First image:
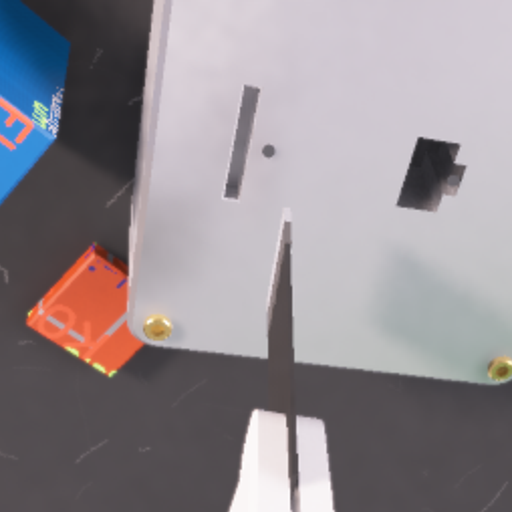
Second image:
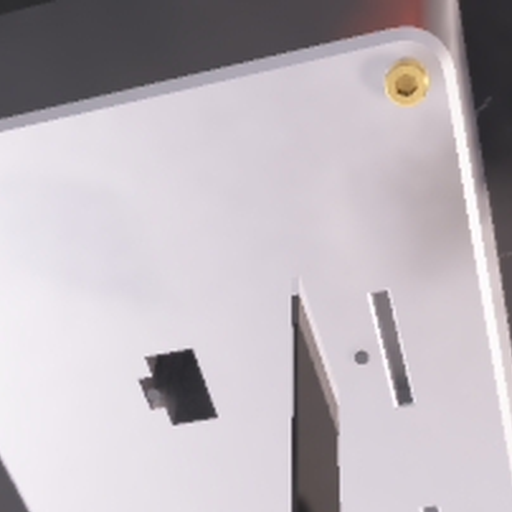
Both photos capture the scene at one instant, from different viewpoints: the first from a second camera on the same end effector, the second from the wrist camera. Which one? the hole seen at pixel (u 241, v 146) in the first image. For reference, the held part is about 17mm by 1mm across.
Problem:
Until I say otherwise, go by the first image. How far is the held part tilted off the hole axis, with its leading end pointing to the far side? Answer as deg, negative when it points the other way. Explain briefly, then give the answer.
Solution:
If it were straight, the held part would be seen about 33° from end-on
It's seen about 32° from end-on
Its back end leans 33 - 32 = 1° to the near side, so its leading end points to the far side
Final answer: 1
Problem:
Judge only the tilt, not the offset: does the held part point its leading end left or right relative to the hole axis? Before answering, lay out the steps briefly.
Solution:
Leading end at (278, 256)
30 mm back along its center line: (280, 377)
If it were straight, that would be at (295, 379)
The difference has a component of 15.3 px left
At about 7.35 px/mm, that's 15.3 / 7.35 = 2.1 mm
Its back end leans asin(2.1 / 30) = 4° that way, so its leading end points right
Final answer: Right
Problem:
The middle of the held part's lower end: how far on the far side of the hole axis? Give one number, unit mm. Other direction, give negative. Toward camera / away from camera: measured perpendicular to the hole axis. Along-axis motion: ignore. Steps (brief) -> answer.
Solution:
The first image: leading end at (278, 256), hole at (241, 146)
The second image: leading end at (315, 335), hole at (392, 351)
Let g be the gap along the axis, d the offset away from the first image's camera, and s the offset to the right in the first image
s ≈ 3.5 mm
In the first image it looks 16.7 mm out along the axis: 0.46 g + 0.89 d - 0.02 s = 16.7
In the second image it looks -1.7 mm out along the axis: 0.56 g - 0.71 d + 0.42 s = -1.7
Solving: g = 11.0 mm, d = 13.2 mm
Final answer: 13.2
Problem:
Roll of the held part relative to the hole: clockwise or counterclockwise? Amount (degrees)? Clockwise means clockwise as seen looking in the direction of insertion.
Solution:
Counterclockwise, 3 degrees
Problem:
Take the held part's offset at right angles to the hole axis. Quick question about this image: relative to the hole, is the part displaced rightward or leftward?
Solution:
It's displaced rightward.
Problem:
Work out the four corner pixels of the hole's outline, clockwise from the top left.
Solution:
(244, 86), (260, 89), (238, 200), (223, 198)
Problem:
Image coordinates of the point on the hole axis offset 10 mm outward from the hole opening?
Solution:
(245, 178)
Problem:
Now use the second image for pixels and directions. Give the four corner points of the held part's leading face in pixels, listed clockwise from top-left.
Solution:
(291, 278), (299, 276), (337, 389), (330, 390)
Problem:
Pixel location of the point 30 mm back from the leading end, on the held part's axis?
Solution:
(317, 489)
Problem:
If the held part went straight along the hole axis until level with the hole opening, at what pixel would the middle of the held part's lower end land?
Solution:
(320, 287)
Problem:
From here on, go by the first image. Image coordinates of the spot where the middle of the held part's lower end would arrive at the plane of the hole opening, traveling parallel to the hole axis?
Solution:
(272, 218)
